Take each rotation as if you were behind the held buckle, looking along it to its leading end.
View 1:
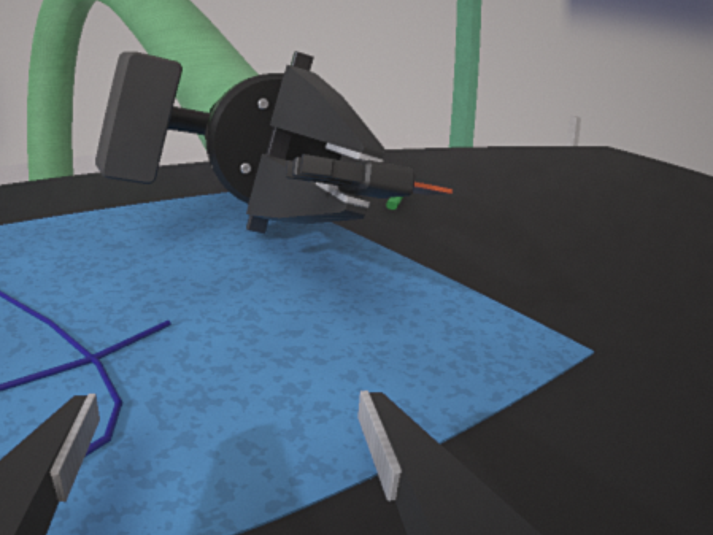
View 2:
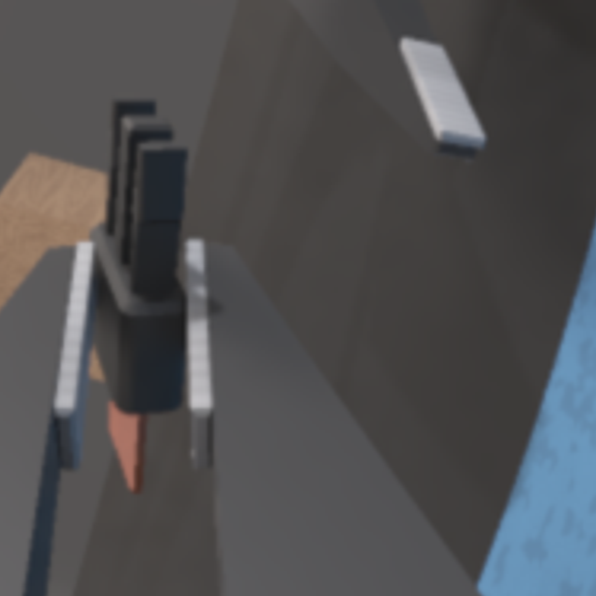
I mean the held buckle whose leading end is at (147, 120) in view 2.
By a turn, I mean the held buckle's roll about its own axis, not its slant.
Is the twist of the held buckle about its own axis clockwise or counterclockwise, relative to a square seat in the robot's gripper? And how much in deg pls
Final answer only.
Clockwise, 14 degrees
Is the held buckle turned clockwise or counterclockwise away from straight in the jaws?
Clockwise
